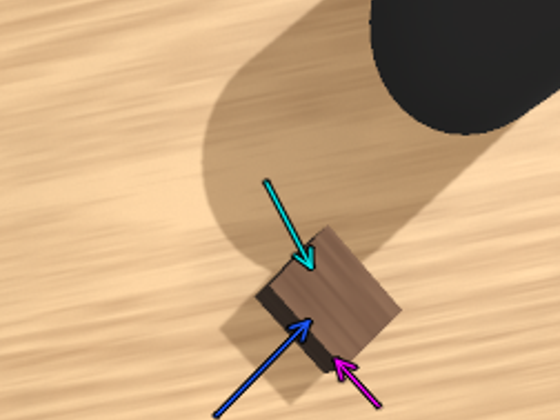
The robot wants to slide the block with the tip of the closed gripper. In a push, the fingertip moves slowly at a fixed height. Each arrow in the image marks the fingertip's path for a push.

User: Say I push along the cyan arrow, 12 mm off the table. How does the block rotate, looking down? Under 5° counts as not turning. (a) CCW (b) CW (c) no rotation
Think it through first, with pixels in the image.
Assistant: The push goes from (266, 182) to (311, 267).
In the image, it goes mostly down.
The center of mass is at (326, 303).
The push's line passes through the center of mass.
Pushing down, through the center of mass, slides it with almost no turn.
Answer: c
